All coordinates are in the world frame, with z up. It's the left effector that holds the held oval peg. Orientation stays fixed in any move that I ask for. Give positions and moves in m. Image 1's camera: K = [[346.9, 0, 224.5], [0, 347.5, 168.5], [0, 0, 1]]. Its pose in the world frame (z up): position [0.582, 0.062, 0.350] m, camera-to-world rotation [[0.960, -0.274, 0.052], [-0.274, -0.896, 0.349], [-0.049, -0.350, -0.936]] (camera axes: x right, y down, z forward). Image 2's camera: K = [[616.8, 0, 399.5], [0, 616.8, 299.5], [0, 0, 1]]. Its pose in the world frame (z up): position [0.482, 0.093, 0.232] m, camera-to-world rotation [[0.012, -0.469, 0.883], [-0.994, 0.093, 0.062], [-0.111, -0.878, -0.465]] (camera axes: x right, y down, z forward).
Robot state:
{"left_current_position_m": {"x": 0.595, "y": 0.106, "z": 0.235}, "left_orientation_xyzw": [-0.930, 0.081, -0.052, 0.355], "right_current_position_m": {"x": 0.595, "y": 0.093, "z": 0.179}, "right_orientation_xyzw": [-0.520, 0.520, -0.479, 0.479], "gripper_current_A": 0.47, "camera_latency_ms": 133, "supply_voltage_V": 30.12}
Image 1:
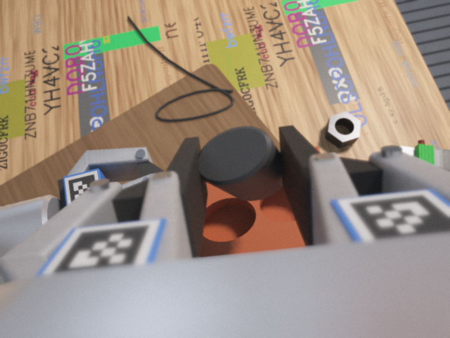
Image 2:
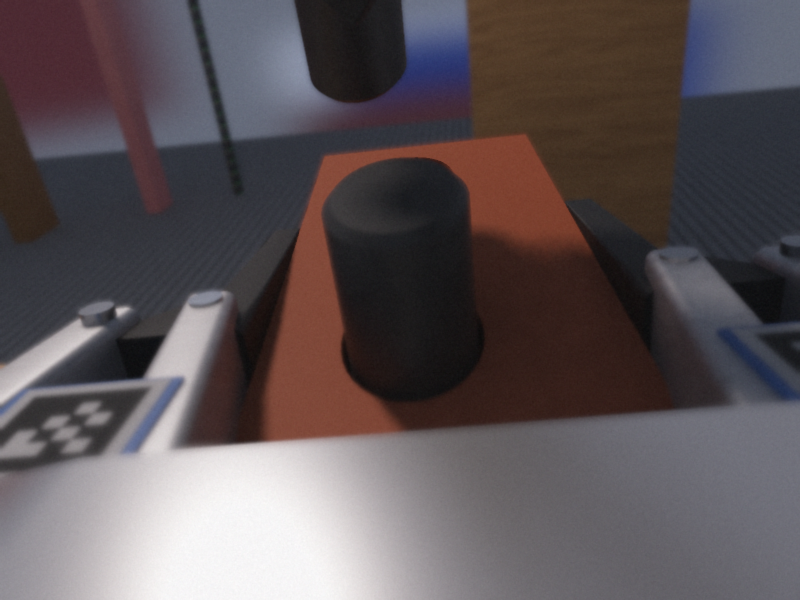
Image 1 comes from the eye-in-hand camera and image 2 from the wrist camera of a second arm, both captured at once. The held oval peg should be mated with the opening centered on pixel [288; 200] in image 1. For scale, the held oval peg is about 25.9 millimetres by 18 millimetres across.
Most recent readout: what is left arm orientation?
[-0.930, 0.081, -0.052, 0.355]
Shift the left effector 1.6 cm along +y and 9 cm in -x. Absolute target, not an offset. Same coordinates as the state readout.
{"x": 0.505, "y": 0.122, "z": 0.235}
